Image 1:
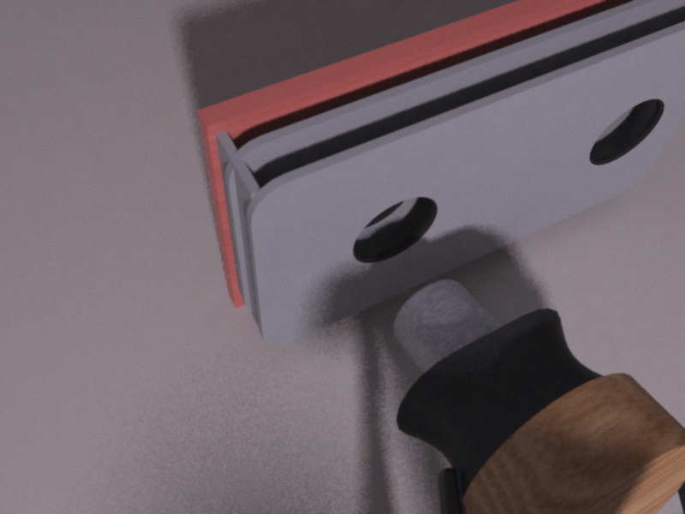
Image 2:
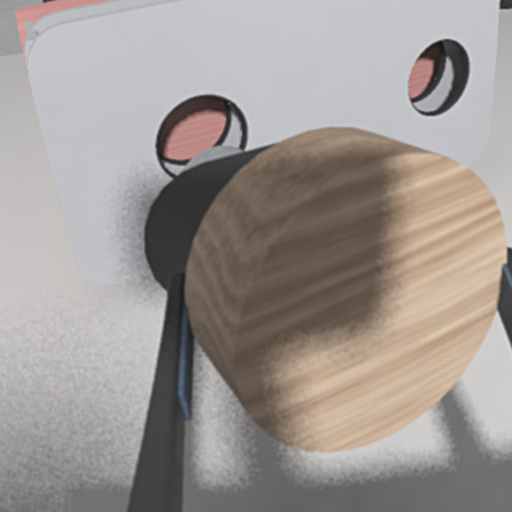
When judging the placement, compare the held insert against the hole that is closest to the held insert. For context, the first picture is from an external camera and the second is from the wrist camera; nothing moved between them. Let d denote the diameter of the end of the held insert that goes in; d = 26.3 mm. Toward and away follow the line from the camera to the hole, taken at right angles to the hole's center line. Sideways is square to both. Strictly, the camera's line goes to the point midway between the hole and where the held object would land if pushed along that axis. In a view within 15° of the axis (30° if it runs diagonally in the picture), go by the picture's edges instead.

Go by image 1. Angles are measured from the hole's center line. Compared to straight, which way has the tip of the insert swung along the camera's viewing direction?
Away from the camera
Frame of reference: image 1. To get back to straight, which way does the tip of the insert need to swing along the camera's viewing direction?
Toward the camera
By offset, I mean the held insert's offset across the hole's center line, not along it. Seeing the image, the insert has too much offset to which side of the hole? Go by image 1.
The left
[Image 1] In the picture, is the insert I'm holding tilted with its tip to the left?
Yes
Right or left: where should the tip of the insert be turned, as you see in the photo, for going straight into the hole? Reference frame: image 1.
right
